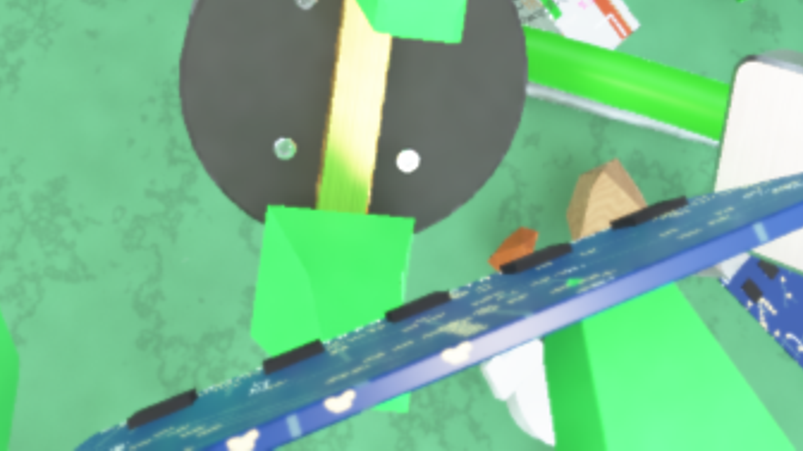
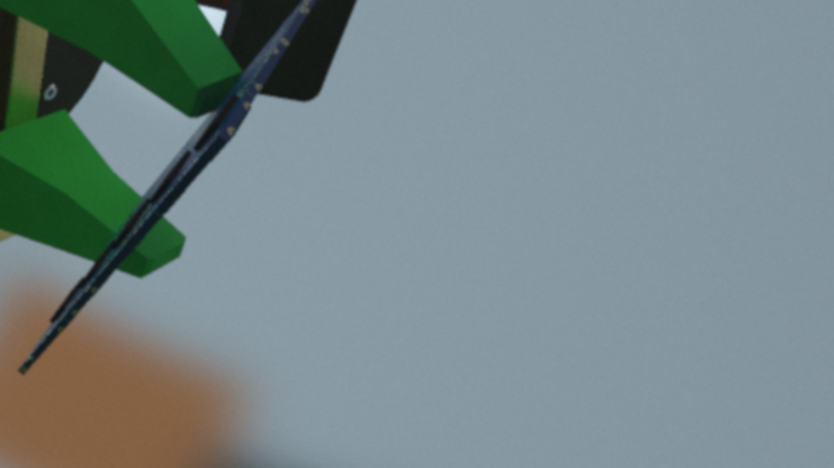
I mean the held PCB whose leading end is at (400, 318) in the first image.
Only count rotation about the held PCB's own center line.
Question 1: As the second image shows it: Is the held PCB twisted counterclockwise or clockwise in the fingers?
clockwise
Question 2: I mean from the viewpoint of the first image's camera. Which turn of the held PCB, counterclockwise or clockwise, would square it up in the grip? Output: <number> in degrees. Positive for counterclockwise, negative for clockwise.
-18.7
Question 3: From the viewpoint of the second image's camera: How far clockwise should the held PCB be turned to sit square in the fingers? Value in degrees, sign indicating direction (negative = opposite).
-18.7
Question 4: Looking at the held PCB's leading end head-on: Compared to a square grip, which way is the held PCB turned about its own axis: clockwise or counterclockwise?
clockwise
